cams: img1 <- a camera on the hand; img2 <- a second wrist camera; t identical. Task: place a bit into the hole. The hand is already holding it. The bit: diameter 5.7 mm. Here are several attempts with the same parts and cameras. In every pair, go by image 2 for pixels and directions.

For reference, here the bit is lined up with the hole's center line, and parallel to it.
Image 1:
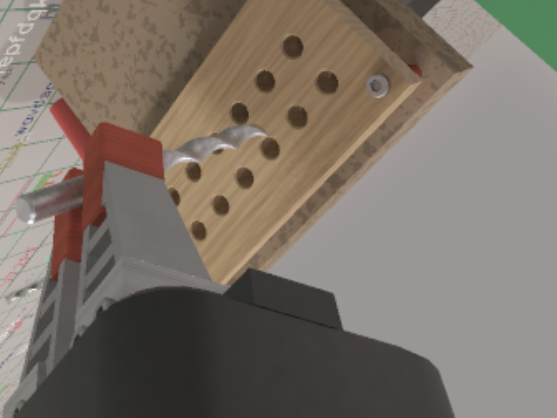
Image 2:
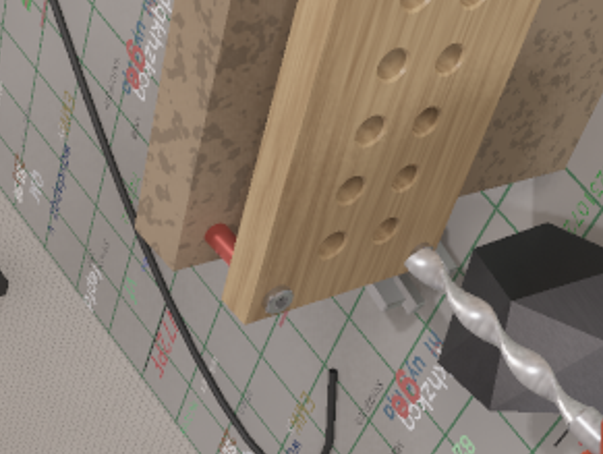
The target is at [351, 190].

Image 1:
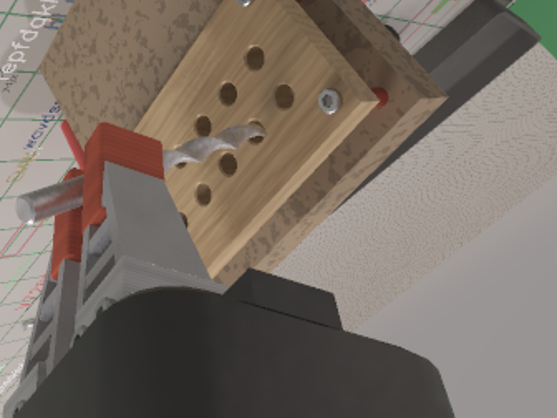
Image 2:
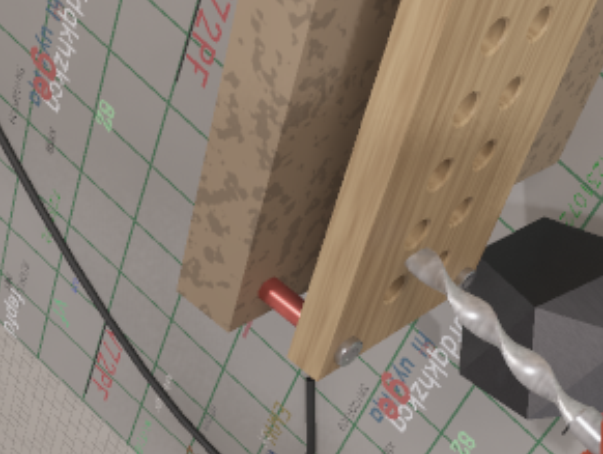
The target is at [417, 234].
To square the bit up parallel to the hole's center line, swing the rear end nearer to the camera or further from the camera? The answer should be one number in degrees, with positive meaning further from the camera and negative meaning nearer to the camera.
7.4
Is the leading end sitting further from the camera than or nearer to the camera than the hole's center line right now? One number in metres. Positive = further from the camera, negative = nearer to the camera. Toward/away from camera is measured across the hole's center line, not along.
0.0005
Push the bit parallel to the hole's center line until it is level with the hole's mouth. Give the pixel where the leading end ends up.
[407, 249]
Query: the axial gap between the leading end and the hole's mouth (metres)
0.0022

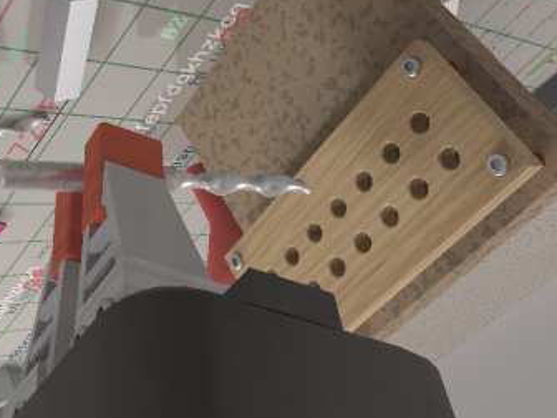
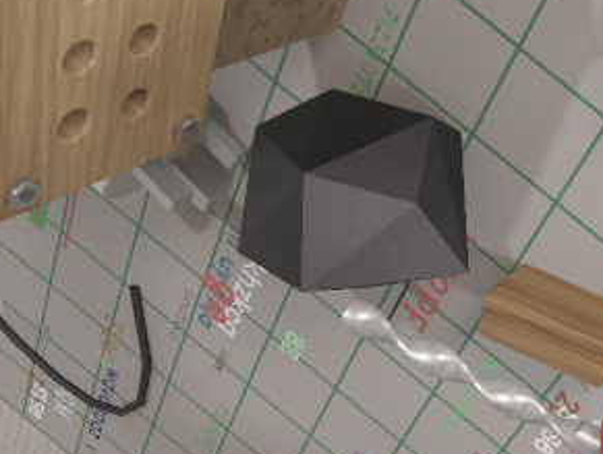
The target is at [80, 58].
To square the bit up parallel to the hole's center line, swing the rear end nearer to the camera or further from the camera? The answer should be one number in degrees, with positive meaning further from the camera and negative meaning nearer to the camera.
-4.2
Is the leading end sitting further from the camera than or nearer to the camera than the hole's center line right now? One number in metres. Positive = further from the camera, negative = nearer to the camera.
0.0047
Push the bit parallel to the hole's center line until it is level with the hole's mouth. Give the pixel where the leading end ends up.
[62, 111]
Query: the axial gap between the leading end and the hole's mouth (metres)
0.0603

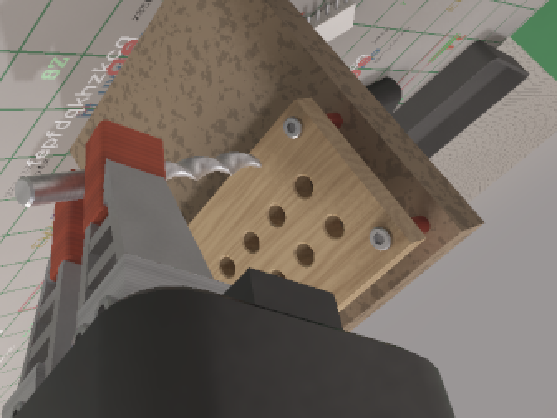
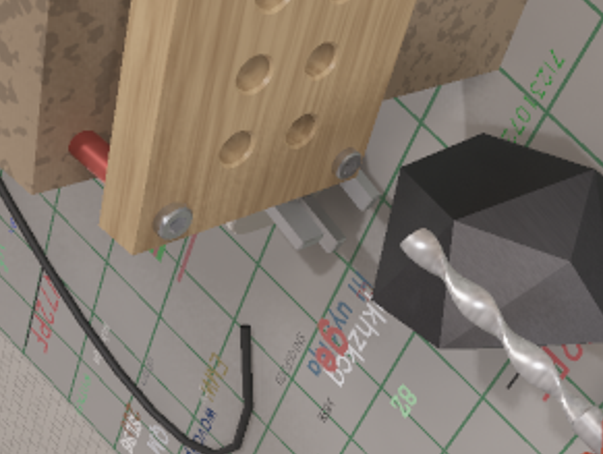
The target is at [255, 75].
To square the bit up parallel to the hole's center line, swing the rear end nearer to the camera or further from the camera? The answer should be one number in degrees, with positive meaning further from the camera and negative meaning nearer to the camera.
-2.7
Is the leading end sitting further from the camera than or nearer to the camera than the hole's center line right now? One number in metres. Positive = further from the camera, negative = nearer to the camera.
0.0292
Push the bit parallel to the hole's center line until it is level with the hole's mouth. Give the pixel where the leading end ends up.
[319, 160]
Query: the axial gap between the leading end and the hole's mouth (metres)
0.0224

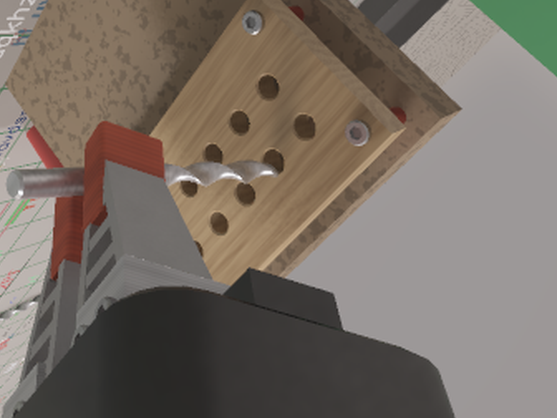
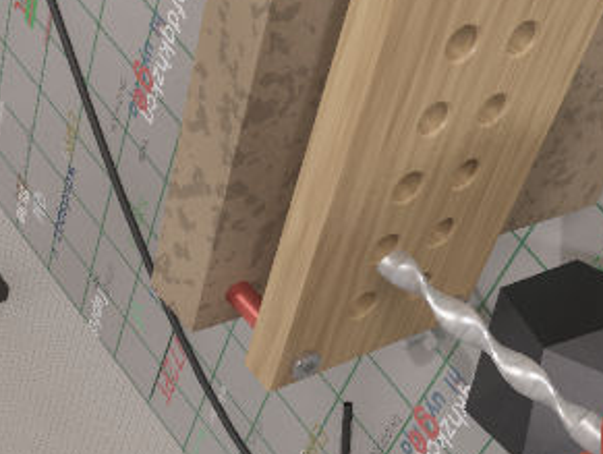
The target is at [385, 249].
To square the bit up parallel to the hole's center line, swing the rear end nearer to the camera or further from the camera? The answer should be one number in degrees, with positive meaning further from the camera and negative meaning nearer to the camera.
-10.9
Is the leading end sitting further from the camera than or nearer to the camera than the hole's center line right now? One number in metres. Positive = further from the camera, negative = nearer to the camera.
-0.0016
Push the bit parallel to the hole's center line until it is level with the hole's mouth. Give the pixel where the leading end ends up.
[378, 249]
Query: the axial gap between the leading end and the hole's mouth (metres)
0.0025
